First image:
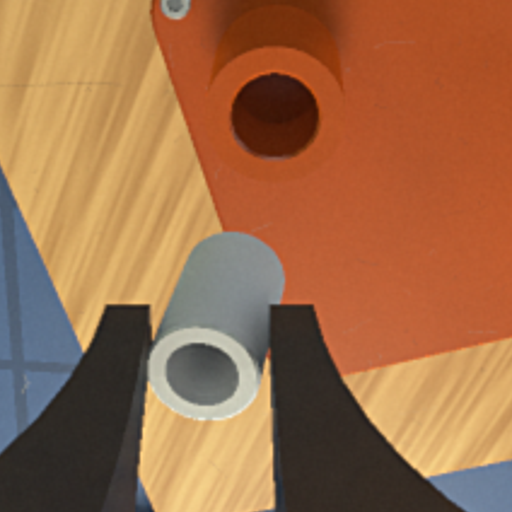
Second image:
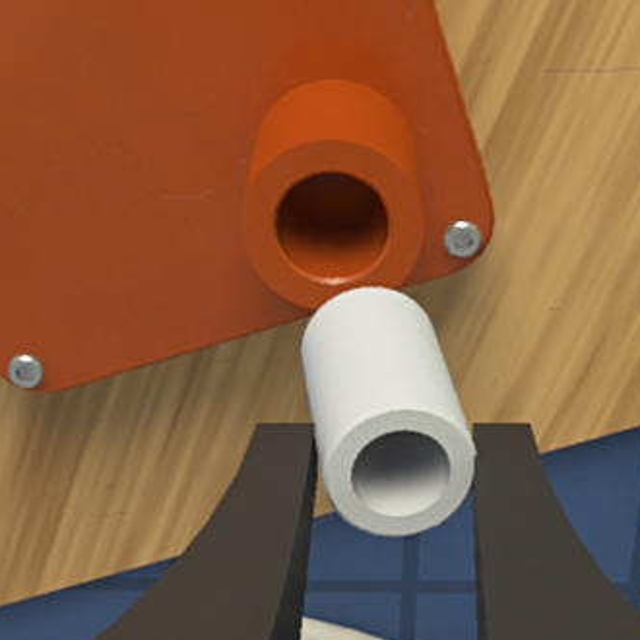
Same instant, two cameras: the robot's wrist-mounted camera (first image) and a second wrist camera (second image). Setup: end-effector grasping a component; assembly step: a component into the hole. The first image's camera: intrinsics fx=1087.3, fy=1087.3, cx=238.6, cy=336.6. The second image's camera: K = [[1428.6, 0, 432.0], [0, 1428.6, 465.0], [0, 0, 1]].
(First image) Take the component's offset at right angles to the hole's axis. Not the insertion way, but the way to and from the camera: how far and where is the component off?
5.6 mm too far from the camera

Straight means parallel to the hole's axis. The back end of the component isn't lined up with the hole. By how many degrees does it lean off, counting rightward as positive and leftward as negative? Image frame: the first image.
-6.3°

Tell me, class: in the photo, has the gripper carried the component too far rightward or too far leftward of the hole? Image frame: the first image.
It has carried it too far leftward.
